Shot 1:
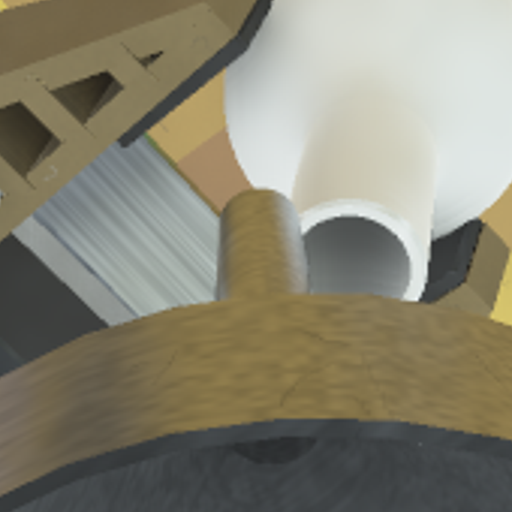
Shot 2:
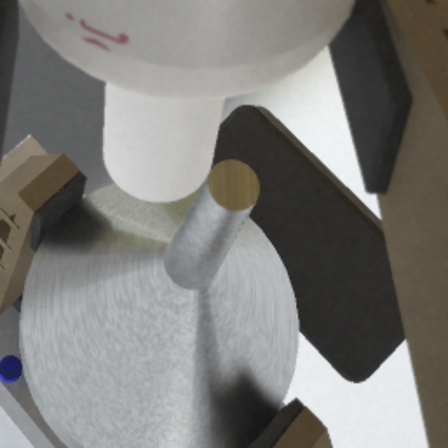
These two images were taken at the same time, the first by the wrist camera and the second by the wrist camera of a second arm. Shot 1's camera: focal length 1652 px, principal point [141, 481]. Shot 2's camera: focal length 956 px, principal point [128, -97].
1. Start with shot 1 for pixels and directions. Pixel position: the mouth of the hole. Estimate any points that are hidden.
[349, 270]

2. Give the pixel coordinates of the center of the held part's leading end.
[259, 225]

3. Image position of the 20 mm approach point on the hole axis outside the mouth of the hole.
[327, 399]

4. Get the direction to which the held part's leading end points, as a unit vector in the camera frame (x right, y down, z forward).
[0.03, -0.55, 0.83]

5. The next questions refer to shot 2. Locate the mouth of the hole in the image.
[157, 153]

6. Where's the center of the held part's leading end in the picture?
[233, 185]

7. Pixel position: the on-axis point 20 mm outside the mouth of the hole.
[148, 234]

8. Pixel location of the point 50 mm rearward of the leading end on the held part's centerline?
[169, 300]

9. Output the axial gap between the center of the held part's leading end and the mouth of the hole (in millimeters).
6 mm

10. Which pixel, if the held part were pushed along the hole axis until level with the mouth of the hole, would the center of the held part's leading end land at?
[239, 159]

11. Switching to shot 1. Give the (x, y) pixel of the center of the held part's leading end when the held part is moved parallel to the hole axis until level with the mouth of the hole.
[268, 193]

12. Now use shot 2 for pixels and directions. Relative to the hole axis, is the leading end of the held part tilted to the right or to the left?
Right

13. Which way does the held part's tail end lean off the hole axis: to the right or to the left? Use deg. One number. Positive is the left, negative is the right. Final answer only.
6

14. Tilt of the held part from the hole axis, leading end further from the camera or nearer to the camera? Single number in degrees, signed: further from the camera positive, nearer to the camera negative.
-7

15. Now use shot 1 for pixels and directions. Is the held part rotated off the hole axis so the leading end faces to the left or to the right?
Left

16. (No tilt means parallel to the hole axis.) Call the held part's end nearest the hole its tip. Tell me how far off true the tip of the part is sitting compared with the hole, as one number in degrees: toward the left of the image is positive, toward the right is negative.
8°

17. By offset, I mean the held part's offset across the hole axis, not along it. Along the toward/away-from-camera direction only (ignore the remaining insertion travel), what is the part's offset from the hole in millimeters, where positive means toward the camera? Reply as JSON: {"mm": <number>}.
{"mm": 5}
